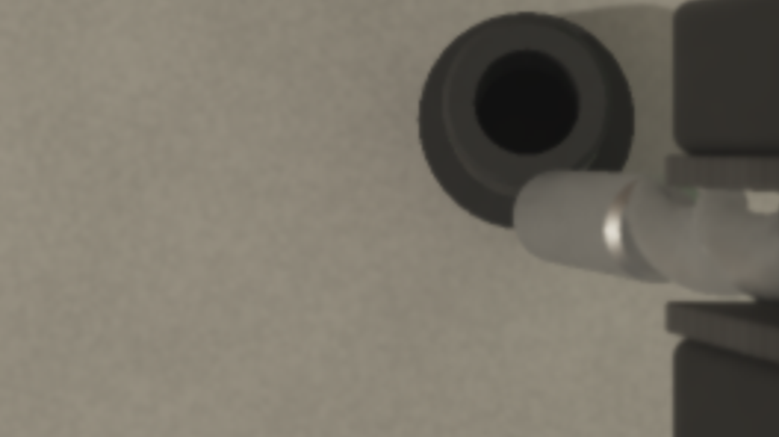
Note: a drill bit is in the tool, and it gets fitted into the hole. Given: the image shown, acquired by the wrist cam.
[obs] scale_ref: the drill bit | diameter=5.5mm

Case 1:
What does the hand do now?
Swing the drill bit's tail end 10° left and 3° toward the top of the picture, pivoting on its bottom. Move the drill bit 1.8 mm left and 7.2 mm toward the top of the picture. Then slide it straight in.
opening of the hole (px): (527, 102)
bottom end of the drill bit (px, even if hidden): (557, 216)
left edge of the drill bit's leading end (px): (520, 216)
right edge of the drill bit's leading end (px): (593, 216)
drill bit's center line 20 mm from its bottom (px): (632, 225)
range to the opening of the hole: 17.8 cm
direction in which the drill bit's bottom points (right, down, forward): [-0.22, 0.00, 0.98]

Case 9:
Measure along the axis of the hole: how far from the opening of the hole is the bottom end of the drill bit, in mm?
Unclear when looking along the axis: probably 0 to 11 mm. A side view would help.
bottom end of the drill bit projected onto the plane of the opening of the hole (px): (555, 220)
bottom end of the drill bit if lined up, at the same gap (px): (527, 93)
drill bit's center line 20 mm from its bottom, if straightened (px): (562, 203)
